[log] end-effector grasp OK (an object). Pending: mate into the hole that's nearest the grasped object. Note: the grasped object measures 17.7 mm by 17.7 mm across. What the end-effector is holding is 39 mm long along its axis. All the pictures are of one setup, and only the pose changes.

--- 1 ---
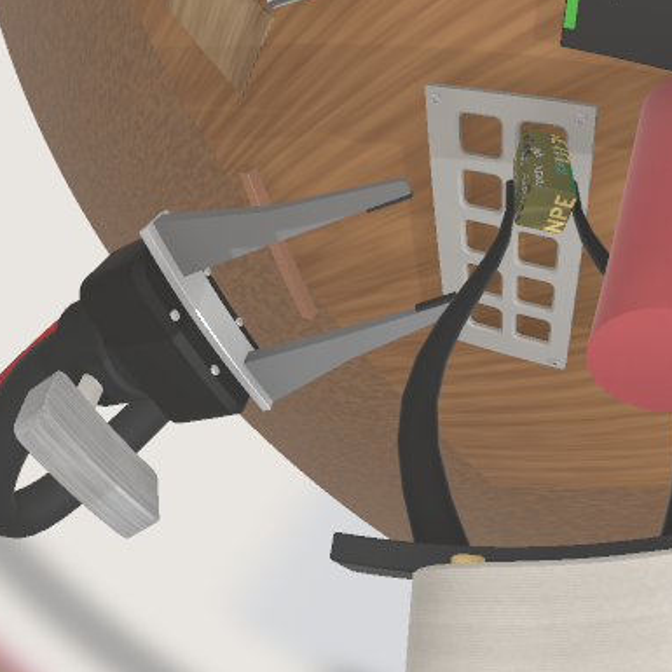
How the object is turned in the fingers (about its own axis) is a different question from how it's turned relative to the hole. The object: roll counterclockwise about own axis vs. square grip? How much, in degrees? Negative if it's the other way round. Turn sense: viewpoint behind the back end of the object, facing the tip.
-15.9

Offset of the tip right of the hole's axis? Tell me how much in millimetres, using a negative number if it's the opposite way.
1

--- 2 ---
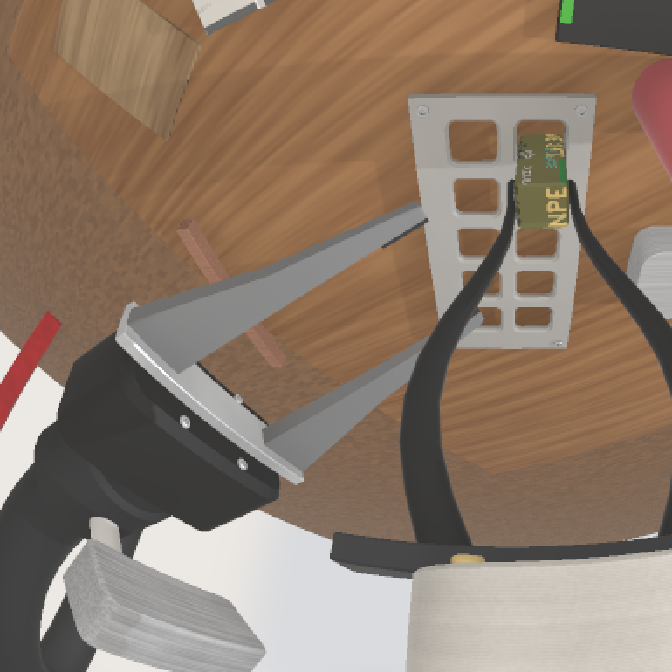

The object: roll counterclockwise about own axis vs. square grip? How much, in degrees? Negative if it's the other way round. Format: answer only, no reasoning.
4.6

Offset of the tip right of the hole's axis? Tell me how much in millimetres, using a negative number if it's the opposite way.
0

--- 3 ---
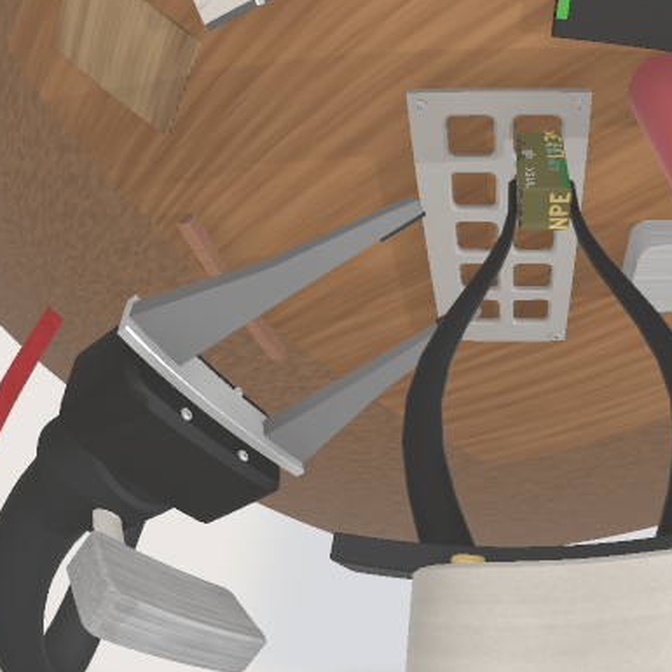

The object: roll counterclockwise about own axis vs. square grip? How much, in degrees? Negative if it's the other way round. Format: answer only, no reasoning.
0.0

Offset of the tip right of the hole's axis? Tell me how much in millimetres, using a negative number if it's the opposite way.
0

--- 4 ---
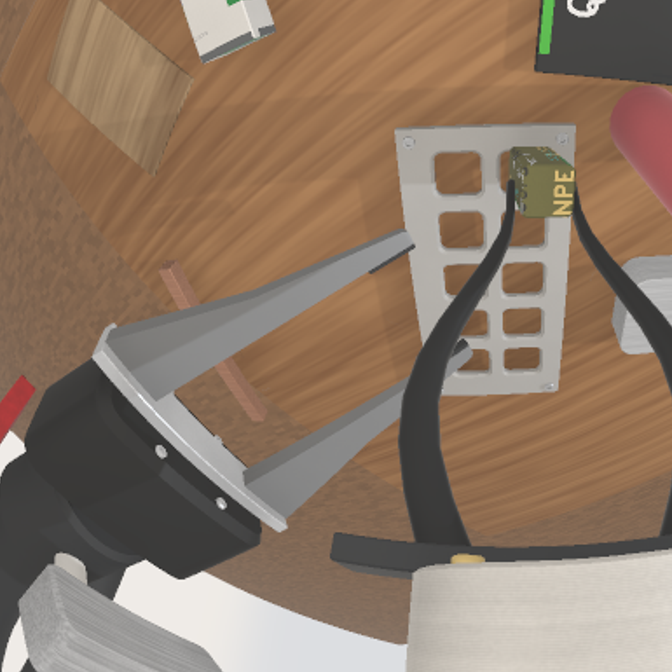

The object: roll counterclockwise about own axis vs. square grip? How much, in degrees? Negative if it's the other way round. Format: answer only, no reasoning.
-1.7

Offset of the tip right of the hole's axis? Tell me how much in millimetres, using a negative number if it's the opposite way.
3

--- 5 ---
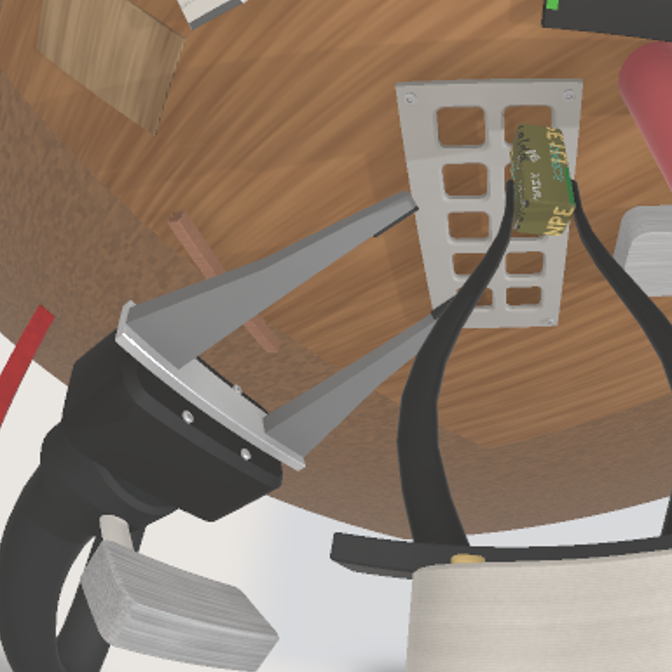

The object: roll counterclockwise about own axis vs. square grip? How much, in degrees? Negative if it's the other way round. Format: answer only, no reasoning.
-12.5

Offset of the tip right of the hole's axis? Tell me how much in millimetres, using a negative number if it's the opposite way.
2

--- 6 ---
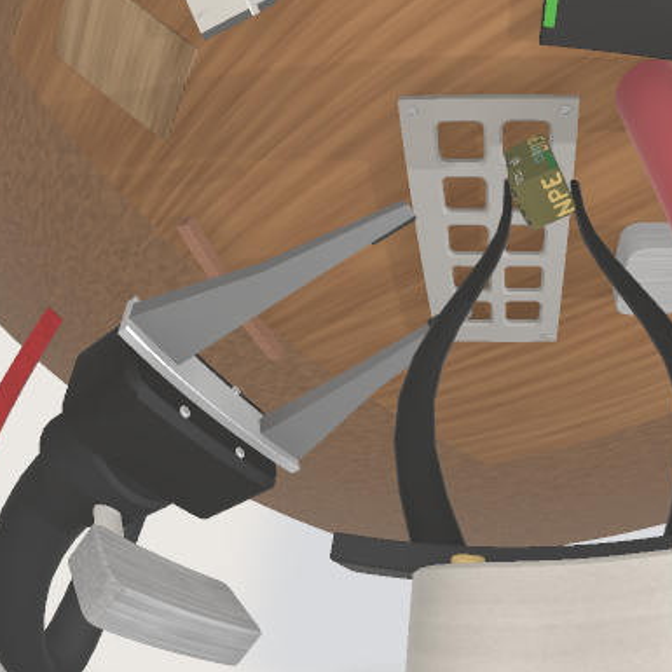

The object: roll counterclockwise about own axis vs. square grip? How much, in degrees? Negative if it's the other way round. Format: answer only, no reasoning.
24.9

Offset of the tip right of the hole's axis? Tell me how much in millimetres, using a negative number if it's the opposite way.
2

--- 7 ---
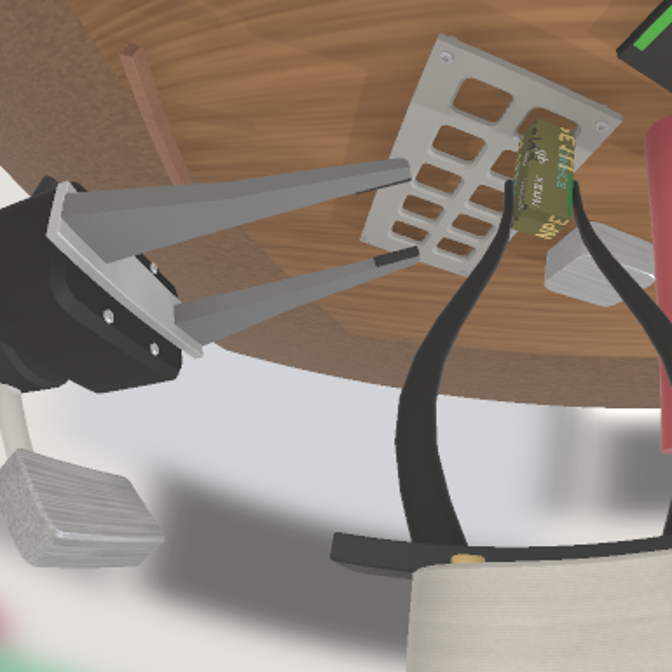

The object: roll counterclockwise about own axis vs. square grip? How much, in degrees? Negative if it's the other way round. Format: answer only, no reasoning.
-20.5

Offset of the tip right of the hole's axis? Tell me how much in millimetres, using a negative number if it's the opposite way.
0

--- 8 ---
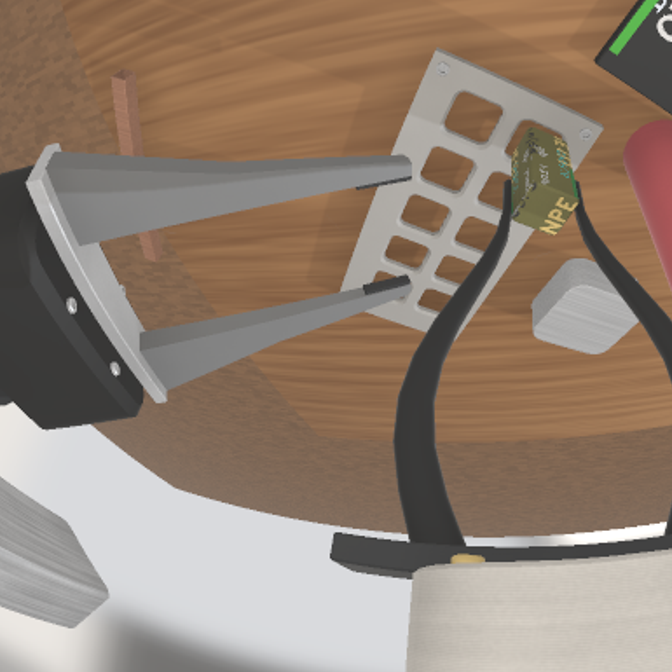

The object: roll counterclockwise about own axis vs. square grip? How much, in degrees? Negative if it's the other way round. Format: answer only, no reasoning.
-26.1

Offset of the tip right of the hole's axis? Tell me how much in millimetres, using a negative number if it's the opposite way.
2
